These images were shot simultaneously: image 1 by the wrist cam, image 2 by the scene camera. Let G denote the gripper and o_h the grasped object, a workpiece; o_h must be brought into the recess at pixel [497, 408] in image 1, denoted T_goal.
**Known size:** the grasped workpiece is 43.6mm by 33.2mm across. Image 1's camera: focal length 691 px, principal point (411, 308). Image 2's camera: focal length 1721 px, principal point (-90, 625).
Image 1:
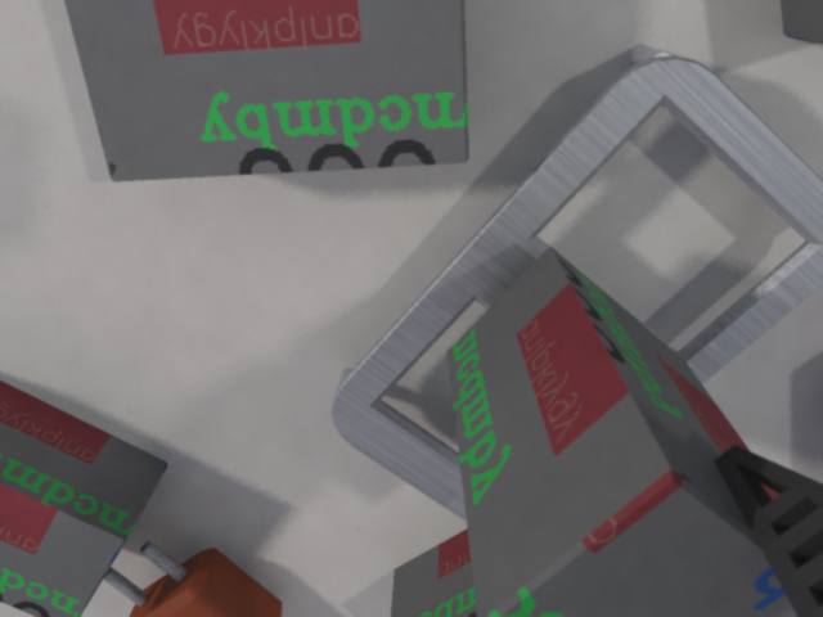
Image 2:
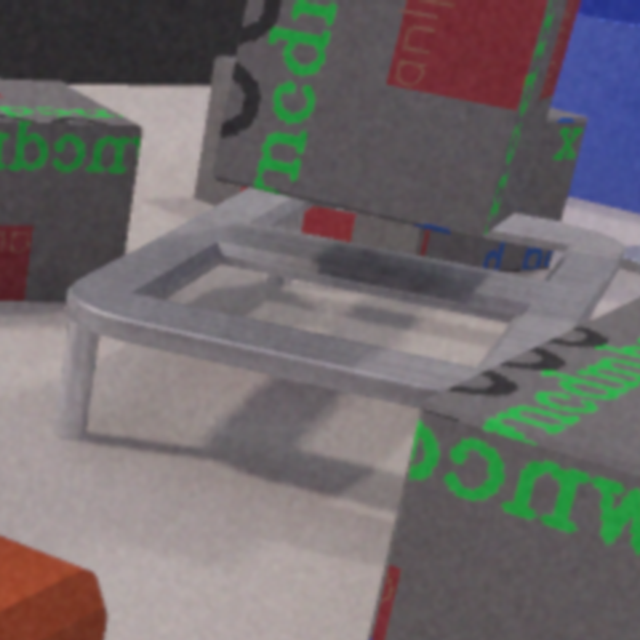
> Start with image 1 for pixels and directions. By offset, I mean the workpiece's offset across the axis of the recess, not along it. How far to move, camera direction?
18.7 mm away from the camera.
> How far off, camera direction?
18.7 mm too close to the camera.
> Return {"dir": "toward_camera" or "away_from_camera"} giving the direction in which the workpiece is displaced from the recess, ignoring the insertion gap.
{"dir": "toward_camera"}
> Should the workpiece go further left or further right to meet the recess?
left
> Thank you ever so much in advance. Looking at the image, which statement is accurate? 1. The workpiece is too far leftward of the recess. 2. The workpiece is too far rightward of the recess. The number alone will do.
2
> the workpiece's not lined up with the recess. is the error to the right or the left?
to the right
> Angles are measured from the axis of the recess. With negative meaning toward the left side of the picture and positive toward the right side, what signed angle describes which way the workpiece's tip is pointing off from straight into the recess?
-3°
